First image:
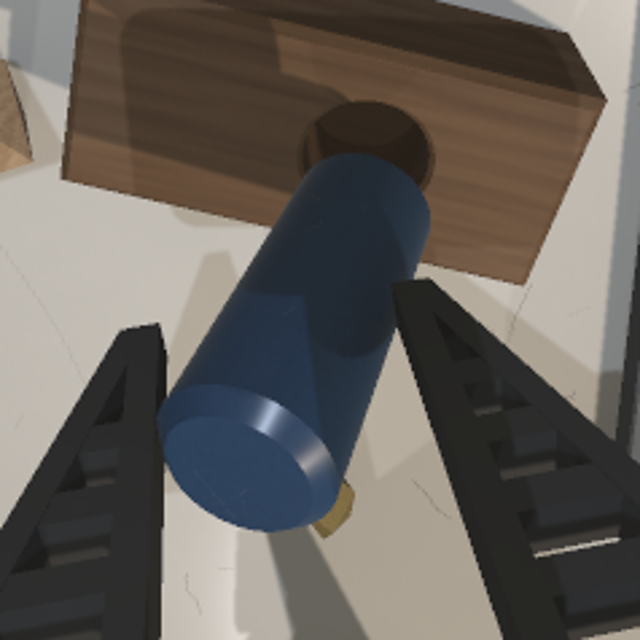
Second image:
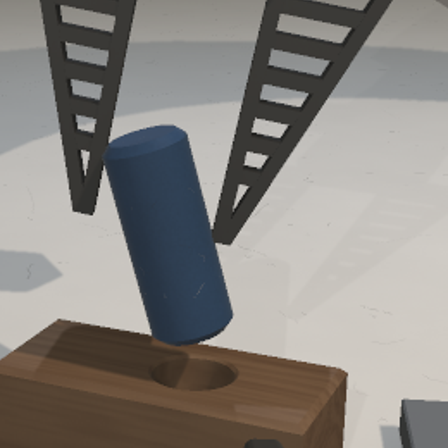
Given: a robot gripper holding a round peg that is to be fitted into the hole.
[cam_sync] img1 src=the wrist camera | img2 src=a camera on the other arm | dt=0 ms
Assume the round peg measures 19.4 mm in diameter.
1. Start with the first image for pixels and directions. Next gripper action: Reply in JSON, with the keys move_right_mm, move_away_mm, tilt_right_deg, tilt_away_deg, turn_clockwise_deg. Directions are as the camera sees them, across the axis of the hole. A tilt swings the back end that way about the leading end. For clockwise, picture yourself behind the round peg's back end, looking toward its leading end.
{"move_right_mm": -0.2, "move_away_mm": -1.2, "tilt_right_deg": 15, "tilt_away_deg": -2, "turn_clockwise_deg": 0}
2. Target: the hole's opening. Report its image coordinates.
[365, 160]
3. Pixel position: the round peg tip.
[366, 204]
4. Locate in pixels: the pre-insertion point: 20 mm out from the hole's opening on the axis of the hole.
[364, 235]
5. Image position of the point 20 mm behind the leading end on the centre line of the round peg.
[324, 293]
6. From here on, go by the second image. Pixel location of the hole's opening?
[193, 371]
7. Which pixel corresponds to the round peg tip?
[194, 331]
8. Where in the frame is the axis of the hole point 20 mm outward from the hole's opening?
[194, 292]
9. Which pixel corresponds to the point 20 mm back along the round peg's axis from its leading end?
[173, 251]
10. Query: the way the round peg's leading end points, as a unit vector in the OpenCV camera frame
[0.27, 0.92, 0.29]
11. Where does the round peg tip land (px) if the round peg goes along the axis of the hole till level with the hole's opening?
[193, 373]
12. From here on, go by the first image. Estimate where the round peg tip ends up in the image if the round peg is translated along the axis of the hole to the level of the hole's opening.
[366, 166]
